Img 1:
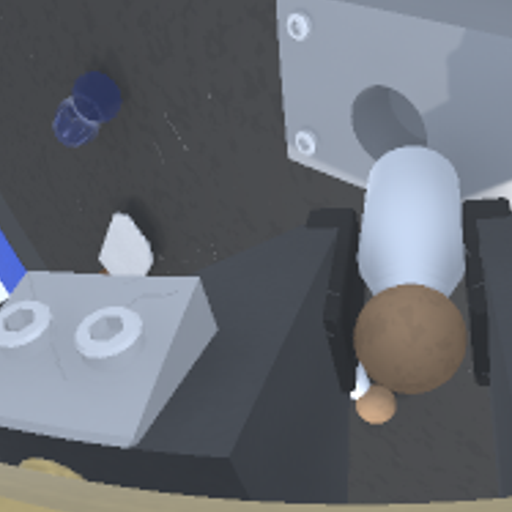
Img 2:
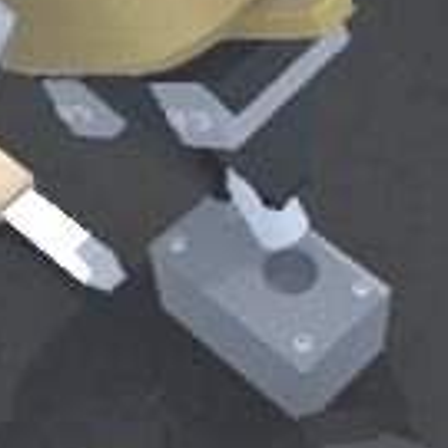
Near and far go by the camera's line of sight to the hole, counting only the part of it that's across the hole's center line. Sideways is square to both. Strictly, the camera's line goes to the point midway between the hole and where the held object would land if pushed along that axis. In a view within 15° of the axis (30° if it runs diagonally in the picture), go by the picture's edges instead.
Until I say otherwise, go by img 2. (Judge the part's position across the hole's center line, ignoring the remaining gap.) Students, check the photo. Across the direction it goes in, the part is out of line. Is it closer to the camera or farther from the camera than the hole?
Farther
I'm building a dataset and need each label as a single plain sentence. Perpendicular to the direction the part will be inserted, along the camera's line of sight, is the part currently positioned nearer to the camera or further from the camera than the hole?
It is positioned further from the camera.
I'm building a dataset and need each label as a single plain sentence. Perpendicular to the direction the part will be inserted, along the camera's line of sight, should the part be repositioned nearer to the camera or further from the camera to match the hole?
It should be repositioned nearer to the camera.
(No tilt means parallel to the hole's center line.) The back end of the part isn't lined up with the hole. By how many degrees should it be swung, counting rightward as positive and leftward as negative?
+24°
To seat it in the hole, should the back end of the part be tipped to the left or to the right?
right
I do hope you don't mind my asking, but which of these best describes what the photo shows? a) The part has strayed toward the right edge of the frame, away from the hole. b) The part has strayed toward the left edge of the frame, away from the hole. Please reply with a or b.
b
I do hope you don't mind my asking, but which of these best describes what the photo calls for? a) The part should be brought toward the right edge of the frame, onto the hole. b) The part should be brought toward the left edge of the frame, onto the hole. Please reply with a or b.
a
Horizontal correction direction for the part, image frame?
right
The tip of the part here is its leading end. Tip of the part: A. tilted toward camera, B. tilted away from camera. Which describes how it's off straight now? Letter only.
A
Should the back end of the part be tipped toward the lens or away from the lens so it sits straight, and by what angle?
Toward the lens, 22°
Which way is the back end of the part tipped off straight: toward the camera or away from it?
The back end is tipped away from the camera.
